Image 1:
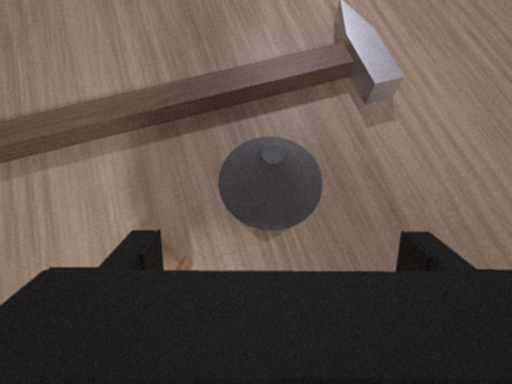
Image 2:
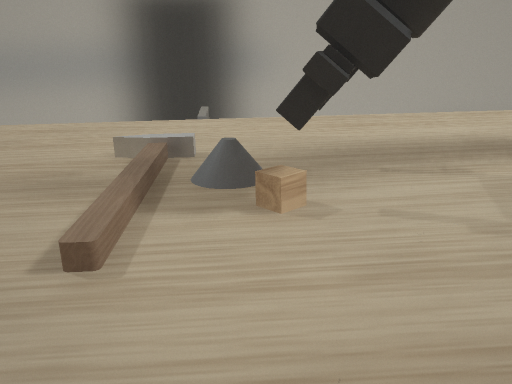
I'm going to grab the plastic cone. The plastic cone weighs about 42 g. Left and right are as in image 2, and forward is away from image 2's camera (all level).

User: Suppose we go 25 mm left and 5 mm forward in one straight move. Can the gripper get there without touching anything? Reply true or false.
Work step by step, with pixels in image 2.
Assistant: Path of the gripper's tip: (301, 109) to (269, 109)
Height above the table: 58 mm to 58 mm
Nothing is in the way.
Answer: true
